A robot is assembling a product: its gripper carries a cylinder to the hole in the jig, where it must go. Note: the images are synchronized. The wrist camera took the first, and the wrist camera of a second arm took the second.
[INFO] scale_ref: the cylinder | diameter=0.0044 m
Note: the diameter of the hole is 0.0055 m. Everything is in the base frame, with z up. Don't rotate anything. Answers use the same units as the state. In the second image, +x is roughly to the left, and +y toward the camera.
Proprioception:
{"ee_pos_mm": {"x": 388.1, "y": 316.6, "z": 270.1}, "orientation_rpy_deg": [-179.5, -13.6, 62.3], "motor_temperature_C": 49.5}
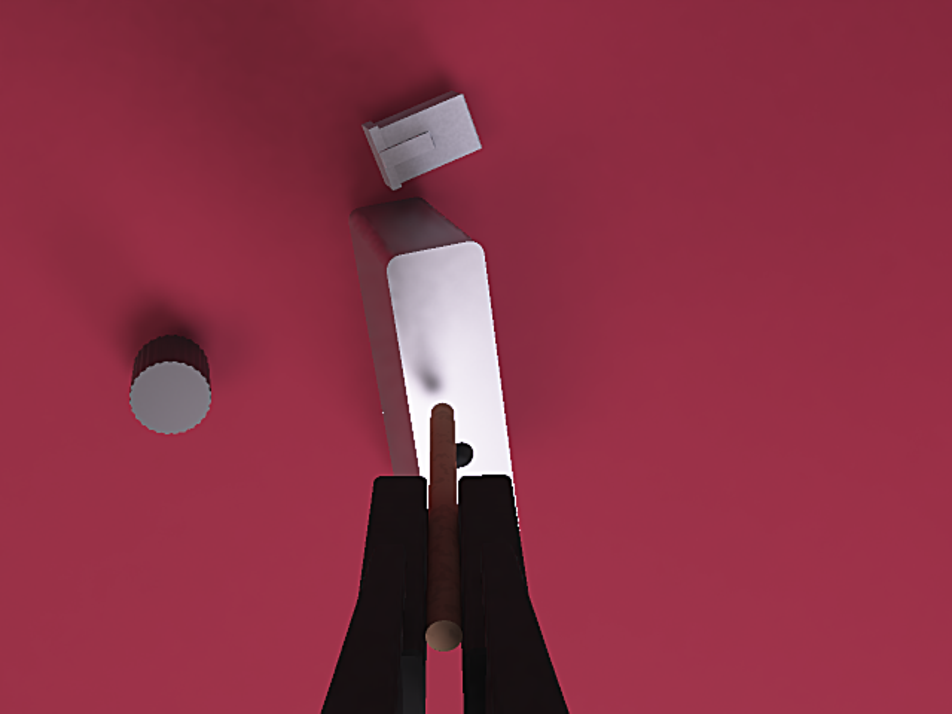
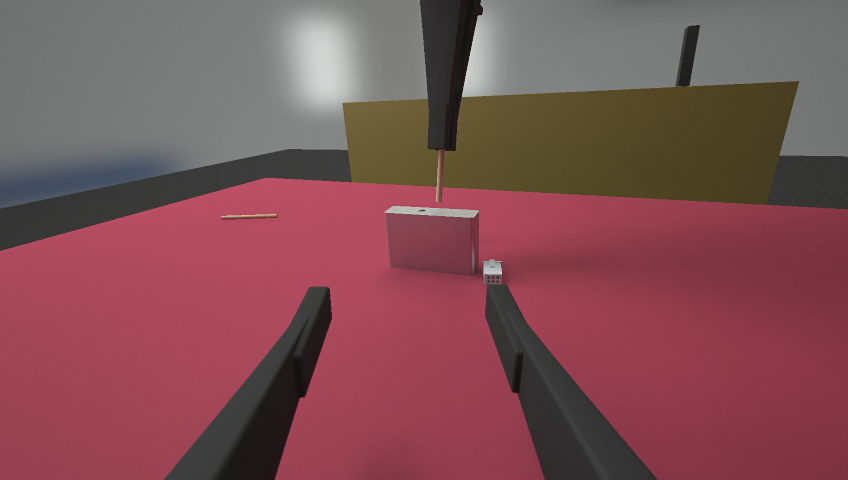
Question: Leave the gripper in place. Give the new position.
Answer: {"x": 388.1, "y": 316.6, "z": 270.1}
